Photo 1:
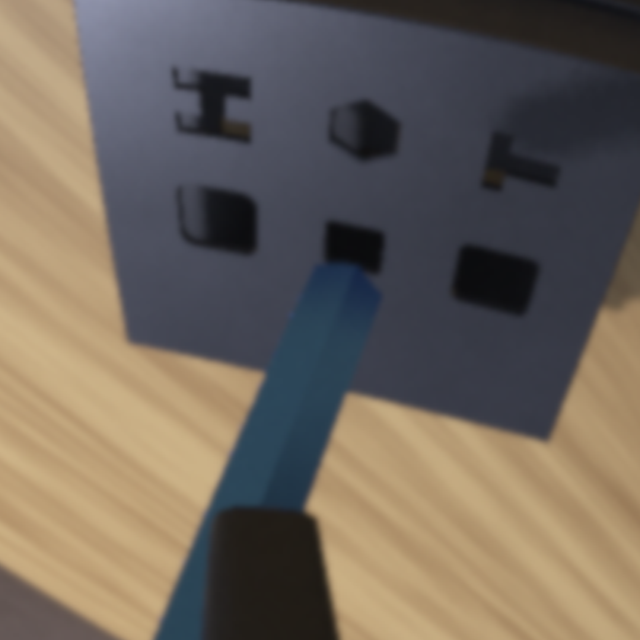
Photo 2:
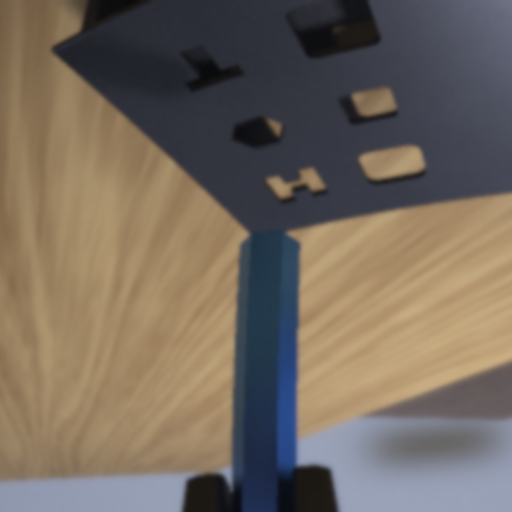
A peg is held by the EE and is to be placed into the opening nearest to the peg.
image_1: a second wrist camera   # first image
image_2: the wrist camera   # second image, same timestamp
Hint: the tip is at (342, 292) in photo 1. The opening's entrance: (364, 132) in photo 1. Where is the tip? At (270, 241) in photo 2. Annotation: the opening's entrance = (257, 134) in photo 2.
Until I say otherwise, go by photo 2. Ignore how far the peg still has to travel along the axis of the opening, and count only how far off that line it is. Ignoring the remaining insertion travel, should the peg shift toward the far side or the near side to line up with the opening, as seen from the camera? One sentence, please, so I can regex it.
It should shift toward the far side.
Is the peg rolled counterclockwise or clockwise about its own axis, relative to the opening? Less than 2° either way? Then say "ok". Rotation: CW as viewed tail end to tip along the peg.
Clockwise
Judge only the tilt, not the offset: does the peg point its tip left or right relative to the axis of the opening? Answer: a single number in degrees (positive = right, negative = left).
5
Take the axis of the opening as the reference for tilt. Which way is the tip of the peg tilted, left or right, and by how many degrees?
Right, 5 degrees
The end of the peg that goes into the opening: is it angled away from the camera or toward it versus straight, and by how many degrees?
Toward the camera, 2°
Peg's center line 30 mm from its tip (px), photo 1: (264, 484)
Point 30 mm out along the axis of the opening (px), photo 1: (299, 279)
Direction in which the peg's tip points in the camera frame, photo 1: [0.22, -0.80, 0.56]
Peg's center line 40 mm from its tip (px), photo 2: (263, 488)
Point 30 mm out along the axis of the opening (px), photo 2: (261, 272)
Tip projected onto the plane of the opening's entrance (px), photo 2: (265, 116)
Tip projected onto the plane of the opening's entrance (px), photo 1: (394, 160)
